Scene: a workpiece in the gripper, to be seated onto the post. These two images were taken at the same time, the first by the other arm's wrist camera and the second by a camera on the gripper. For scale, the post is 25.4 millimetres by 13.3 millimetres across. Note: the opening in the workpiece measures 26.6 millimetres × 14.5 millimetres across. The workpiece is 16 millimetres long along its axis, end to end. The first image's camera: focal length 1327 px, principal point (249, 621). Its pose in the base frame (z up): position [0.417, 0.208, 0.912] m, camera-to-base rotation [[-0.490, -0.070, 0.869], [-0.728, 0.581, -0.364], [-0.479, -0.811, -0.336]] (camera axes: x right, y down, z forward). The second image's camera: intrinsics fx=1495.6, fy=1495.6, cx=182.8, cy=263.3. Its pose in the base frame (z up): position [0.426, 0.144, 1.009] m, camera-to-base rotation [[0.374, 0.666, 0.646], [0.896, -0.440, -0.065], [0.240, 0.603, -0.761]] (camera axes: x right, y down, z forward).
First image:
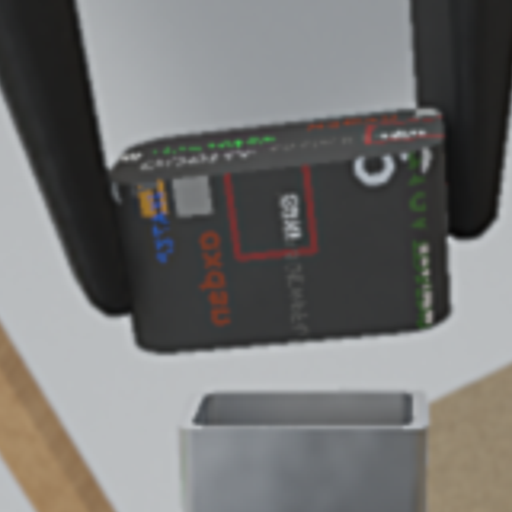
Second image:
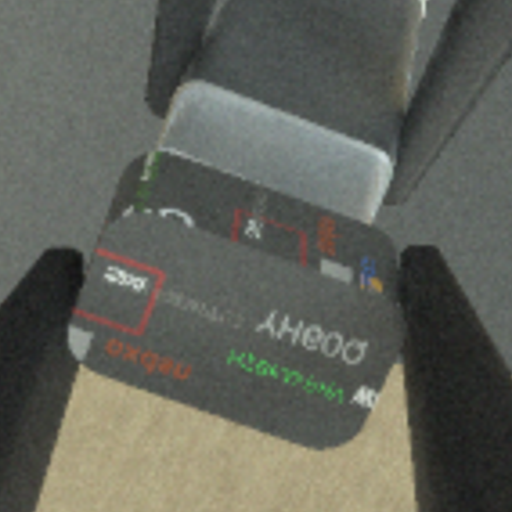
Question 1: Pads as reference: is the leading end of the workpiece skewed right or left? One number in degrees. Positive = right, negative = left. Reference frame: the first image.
0
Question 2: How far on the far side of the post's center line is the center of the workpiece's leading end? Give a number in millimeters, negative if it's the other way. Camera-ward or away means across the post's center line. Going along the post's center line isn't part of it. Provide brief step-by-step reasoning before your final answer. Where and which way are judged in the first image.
The first image: leading end at (294, 312), post at (304, 408)
The second image: leading end at (243, 263), post at (246, 234)
Let g be the gap along the axis, d the offset away from the first image's camera, and s the offset to the right in the first image
s ≈ -0.8 mm
In the first image it looks 9.4 mm out along the axis: 0.95 g + 0.3 d = 9.4
In the second image it looks 3.0 mm out along the axis: 0.49 g + 0.87 d + 0.03 s = 3.0
Solving: g = 10.7 mm, d = -2.6 mm
Answer: -2.6
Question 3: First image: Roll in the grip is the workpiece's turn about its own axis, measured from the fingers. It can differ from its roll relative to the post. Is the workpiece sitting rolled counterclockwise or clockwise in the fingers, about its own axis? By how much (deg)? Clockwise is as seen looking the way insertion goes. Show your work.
Across its leading end, its midline runs from (144, 325) to (451, 297)
Square in the fingers, that would run from (144, 345) to (439, 280)
So it's rolled about 22° clockwise
Answer: 22° clockwise
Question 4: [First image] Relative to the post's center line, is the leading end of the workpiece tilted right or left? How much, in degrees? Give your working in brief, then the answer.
Leading end at (294, 312)
10 mm back along its center line: (282, 210)
If it were straight, that would be at (293, 207)
The difference has a component of 10.1 px left
At about 10.56 px/mm, that's 10.1 / 10.56 = 1.0 mm
Its back end leans asin(1.0 / 10) = 6° that way, so its leading end points right
Answer: 6° right
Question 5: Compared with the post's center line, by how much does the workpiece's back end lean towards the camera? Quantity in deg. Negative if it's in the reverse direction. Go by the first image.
+5
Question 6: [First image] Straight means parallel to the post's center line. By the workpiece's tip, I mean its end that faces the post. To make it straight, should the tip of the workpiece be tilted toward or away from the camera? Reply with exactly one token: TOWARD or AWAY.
TOWARD
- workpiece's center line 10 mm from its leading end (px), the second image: (238, 306)
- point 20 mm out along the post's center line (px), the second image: (213, 325)
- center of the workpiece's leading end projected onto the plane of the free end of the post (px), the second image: (258, 218)
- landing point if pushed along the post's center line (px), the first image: (296, 416)
